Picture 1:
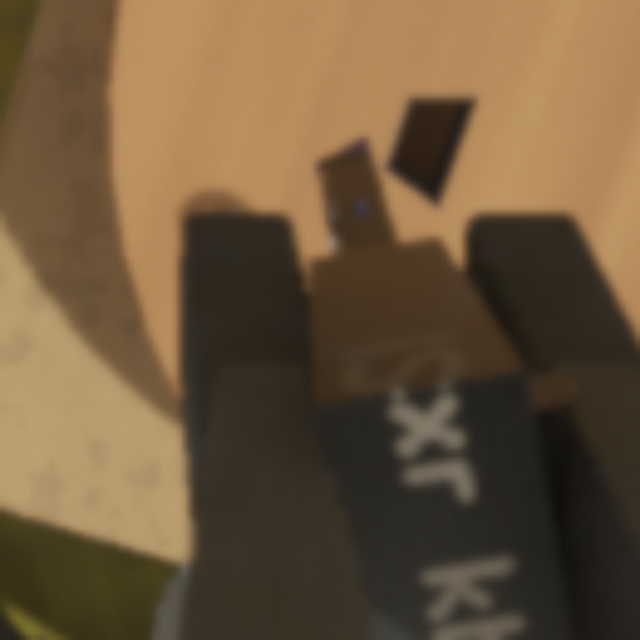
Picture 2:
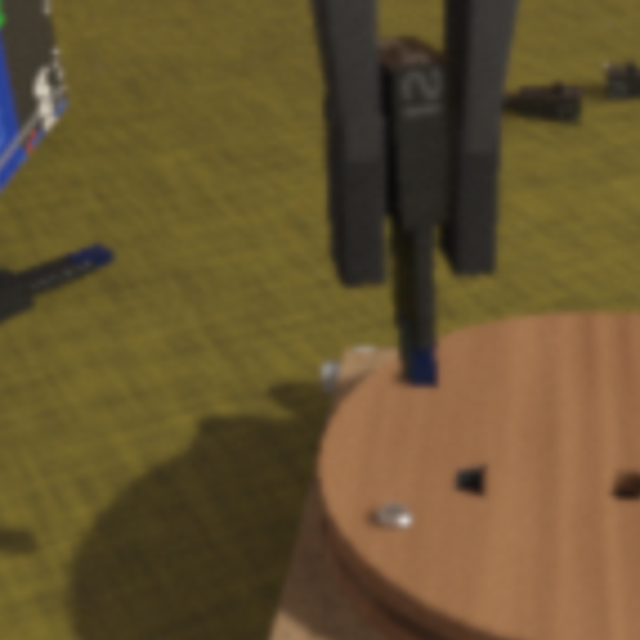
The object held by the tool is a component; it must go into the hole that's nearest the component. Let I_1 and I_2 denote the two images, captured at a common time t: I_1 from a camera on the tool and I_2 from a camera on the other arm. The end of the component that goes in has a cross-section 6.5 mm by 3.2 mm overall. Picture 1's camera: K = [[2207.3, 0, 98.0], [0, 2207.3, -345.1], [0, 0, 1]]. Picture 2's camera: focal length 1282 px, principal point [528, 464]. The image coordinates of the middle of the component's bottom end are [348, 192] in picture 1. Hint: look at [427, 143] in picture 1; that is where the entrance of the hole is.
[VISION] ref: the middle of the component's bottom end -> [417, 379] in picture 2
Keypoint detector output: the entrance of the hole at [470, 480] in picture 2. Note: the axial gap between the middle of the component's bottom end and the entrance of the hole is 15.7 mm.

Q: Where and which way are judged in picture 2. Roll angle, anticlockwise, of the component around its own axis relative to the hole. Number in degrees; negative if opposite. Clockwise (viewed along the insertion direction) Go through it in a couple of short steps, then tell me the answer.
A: Across its leading end, its midline runs from [406, 382] to [428, 377]
Matched to the hole, that would run from [405, 379] to [429, 379]
So it's rolled about 28° anticlockwise
Answer: +28

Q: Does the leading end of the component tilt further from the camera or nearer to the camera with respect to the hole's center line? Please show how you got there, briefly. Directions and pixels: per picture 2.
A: If it were straight, the component would be seen about 59° from end-on
It's seen about 62° from end-on
Its tail end leans 62 - 59 = 3° further from the camera, so its leading end points nearer to the camera
Answer: Nearer

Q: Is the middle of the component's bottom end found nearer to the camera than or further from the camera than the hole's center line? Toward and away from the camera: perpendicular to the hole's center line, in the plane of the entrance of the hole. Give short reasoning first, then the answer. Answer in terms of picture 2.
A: Picture 2: leading end at [417, 379], hole at [470, 480]
Picture 1: leading end at [348, 192], hole at [427, 143]
Let g be the gap along the axis, d the offset away from picture 2's camera, and s the offset to the right in picture 2
s ≈ -7.1 mm
In picture 2 it looks 13.3 mm out along the axis: 0.82 g + 0.57 d + 0.01 s = 13.3
In picture 1 it looks 1.0 mm out along the axis: 0.36 g - 0.76 d + 0.54 s = 1.0
Solving: g = 15.6 mm, d = 1.0 mm
Answer: Further
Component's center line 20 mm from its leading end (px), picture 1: [385, 324]
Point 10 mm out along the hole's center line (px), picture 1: [450, 200]
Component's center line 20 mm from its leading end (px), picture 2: [411, 237]
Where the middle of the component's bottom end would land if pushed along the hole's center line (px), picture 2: [419, 476]
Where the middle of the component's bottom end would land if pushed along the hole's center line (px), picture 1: [324, 102]

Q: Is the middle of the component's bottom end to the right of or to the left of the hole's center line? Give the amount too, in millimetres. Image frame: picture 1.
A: Left, 5.5 mm
